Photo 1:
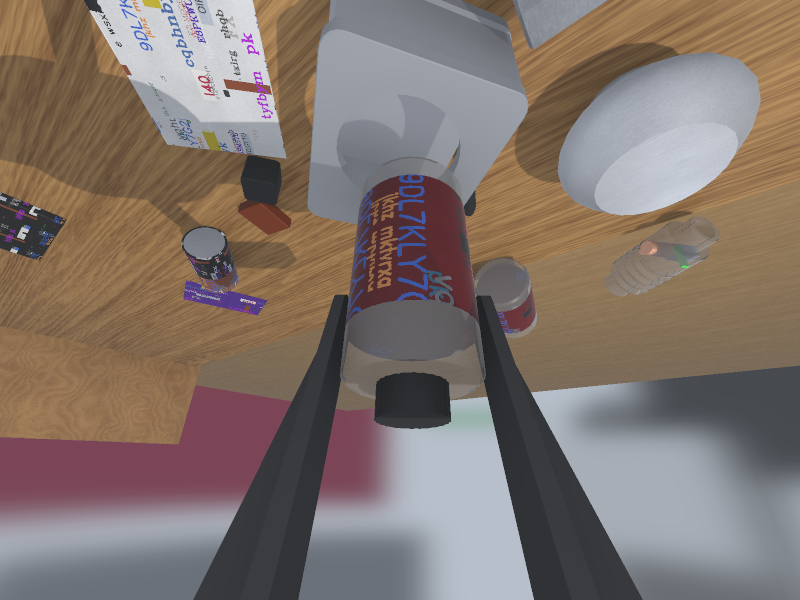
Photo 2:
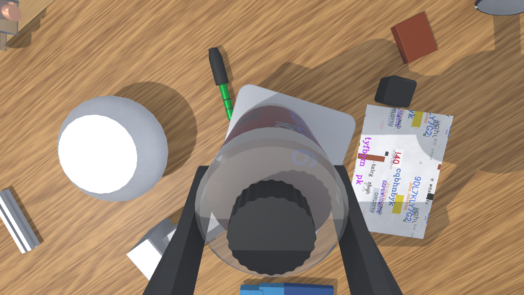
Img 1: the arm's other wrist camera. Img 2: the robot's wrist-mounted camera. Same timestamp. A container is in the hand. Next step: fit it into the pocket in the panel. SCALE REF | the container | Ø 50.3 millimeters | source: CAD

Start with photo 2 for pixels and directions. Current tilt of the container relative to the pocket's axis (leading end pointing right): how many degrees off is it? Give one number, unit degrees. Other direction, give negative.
0
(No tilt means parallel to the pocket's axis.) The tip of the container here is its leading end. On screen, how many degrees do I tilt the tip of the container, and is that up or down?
6°, down
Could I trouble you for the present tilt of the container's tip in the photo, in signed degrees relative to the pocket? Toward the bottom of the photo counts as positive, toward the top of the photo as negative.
-6°
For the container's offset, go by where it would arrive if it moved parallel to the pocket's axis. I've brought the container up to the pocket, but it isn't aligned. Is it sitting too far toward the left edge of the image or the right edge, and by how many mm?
The left edge, 6 mm
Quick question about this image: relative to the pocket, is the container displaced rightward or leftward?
It's displaced leftward.
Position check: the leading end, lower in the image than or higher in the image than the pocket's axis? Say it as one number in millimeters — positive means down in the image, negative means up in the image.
-23
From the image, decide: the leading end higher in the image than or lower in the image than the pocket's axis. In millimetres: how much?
Higher, 23 mm
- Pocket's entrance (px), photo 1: (398, 156)
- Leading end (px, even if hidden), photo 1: (411, 200)
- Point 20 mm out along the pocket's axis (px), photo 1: (397, 190)
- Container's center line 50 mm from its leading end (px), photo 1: (411, 280)
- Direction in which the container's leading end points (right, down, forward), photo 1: [0.01, -0.85, 0.53]
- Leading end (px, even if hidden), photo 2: (270, 141)
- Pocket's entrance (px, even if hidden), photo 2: (279, 175)
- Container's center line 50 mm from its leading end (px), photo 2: (270, 168)
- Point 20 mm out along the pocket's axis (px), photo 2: (280, 183)
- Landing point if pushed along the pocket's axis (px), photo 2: (270, 141)
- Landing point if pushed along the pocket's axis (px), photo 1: (411, 194)
